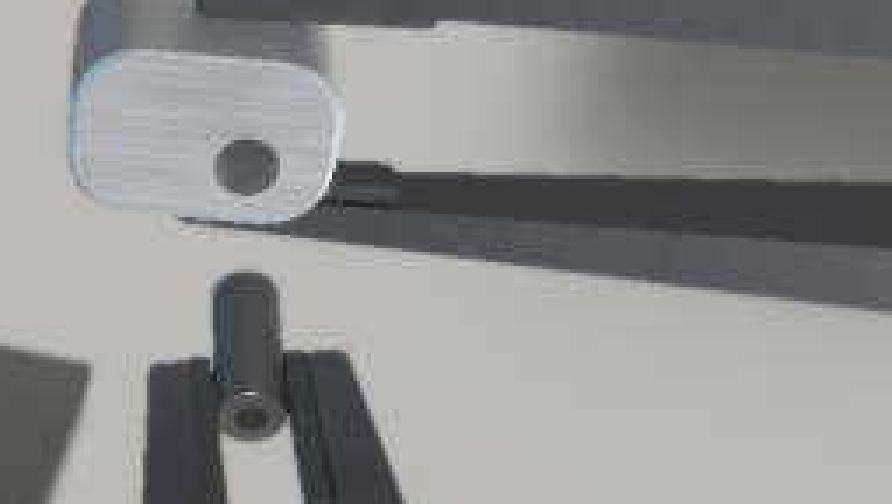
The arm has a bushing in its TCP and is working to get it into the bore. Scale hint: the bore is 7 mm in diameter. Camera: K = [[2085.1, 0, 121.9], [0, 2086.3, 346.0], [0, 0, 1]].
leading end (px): [245, 295]
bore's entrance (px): [247, 167]
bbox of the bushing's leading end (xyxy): [211, 270, 279, 320]
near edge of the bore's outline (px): [245, 138]
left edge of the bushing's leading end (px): [211, 298]
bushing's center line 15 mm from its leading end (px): [250, 405]
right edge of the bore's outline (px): [280, 164]
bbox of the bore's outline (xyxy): [213, 138, 280, 195]
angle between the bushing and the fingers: 13 degrees
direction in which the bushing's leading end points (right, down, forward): [0.01, -0.70, 0.72]
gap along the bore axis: 19 mm
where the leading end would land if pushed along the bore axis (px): [238, 193]
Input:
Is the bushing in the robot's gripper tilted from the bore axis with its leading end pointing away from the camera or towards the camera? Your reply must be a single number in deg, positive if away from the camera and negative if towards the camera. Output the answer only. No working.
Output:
-7
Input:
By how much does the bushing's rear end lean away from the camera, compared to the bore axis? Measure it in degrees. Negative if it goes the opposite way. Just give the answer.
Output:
7
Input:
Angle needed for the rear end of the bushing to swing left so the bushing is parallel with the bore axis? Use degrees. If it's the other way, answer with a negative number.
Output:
-1
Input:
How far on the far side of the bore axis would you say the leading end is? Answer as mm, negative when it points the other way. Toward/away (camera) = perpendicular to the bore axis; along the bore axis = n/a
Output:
3
